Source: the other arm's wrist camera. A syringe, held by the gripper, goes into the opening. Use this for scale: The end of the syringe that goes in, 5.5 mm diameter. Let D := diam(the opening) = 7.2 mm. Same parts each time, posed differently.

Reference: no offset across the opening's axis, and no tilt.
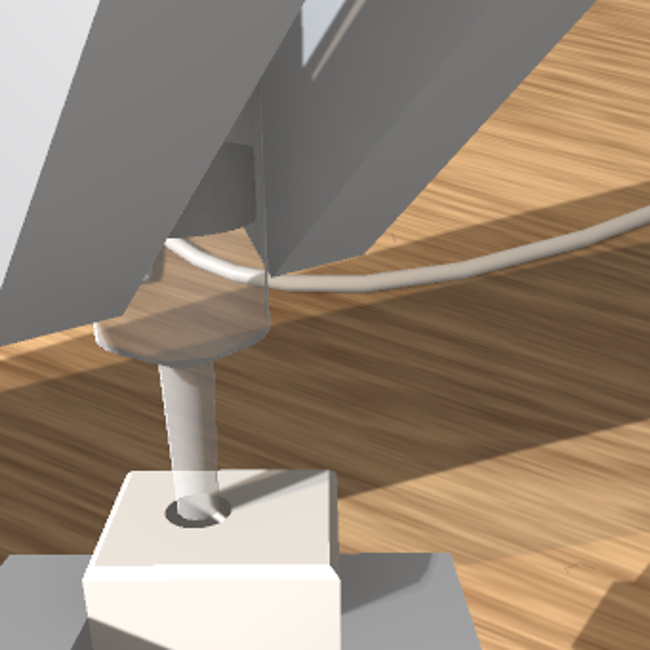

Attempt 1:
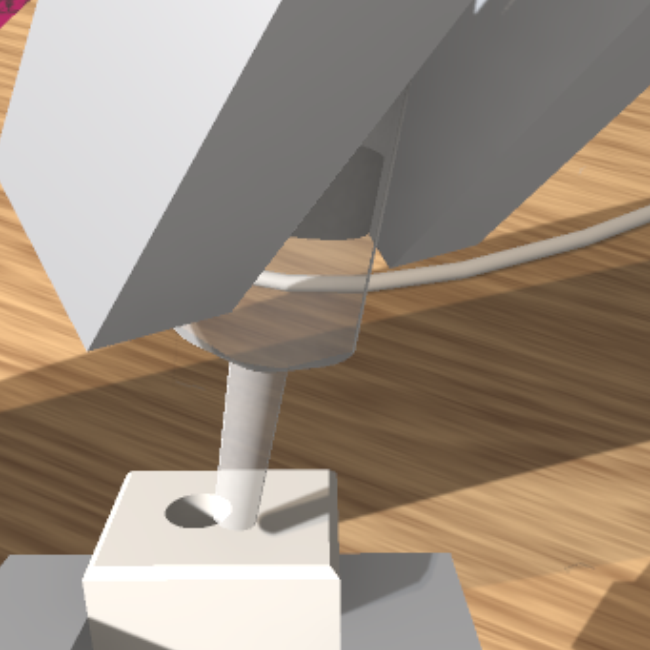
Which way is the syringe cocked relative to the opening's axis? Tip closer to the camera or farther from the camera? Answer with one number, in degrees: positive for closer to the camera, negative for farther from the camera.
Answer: -2

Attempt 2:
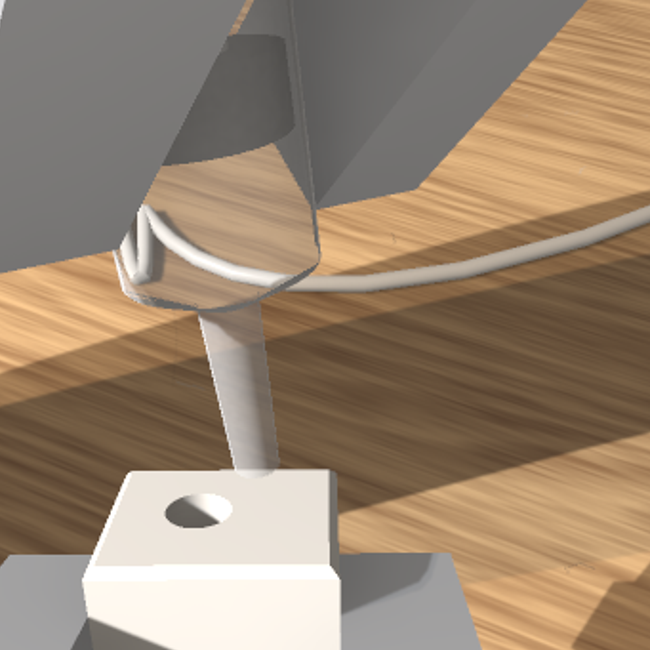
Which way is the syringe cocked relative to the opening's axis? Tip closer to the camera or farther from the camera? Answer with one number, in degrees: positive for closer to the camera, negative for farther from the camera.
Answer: -6

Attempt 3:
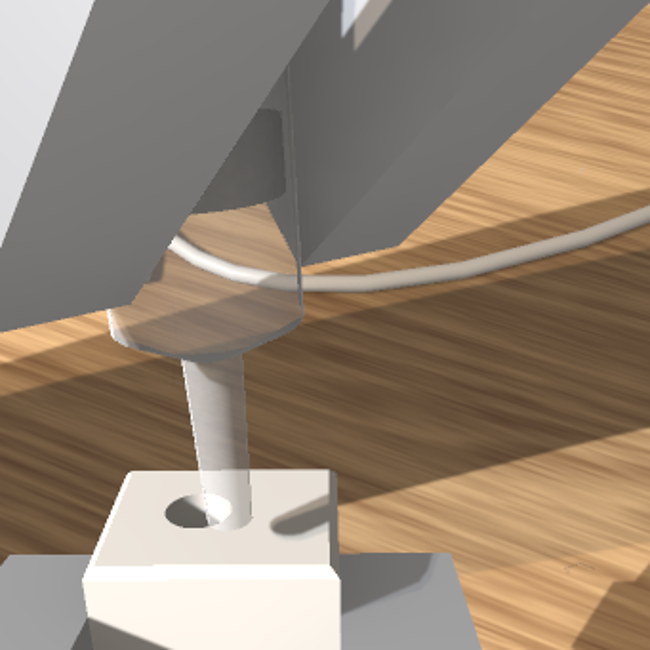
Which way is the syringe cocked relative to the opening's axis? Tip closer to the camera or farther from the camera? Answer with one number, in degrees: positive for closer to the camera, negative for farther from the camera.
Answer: 0

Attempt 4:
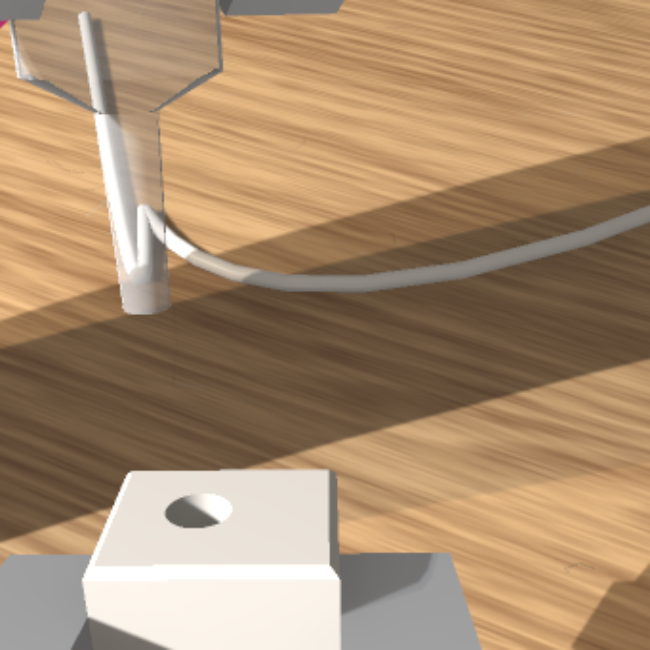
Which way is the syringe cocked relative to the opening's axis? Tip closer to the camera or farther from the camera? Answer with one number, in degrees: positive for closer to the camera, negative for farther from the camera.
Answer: 0

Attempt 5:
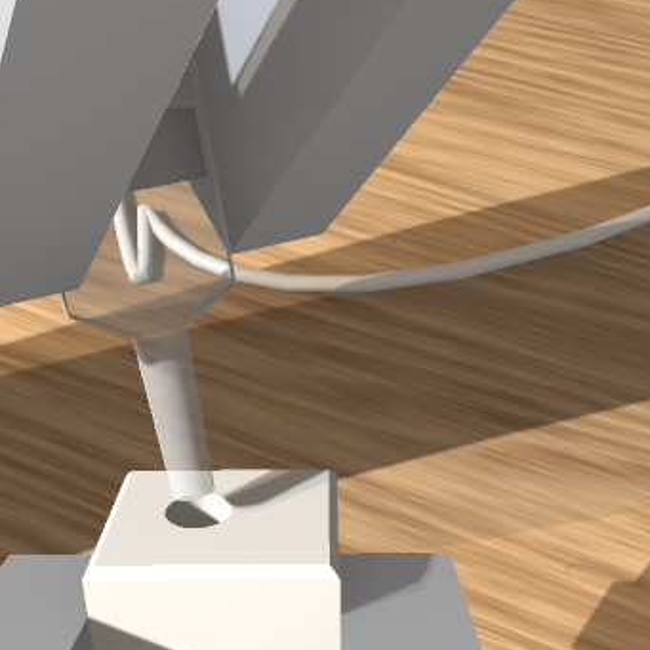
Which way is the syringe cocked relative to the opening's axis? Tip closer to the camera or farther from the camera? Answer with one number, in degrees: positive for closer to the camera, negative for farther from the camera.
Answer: 12

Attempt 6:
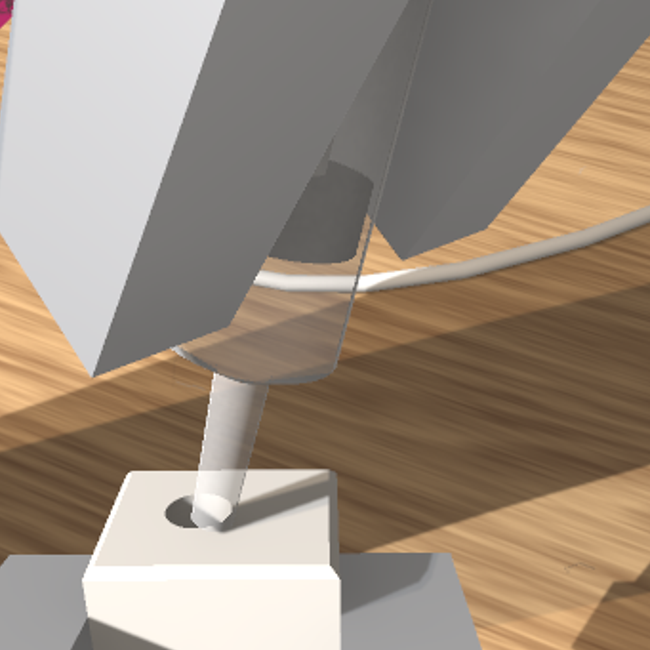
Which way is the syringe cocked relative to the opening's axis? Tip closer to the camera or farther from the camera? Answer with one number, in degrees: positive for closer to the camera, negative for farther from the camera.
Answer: -4

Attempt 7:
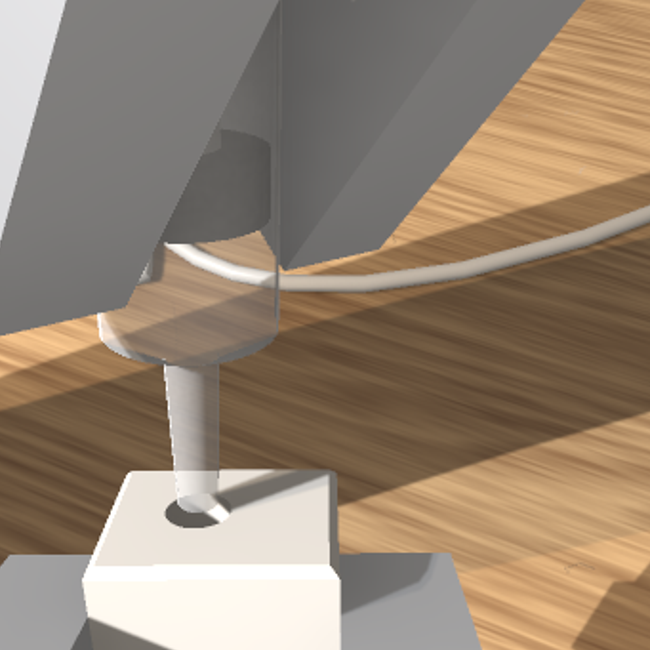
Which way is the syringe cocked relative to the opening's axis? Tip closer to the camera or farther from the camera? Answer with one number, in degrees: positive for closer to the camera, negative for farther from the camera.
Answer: -6
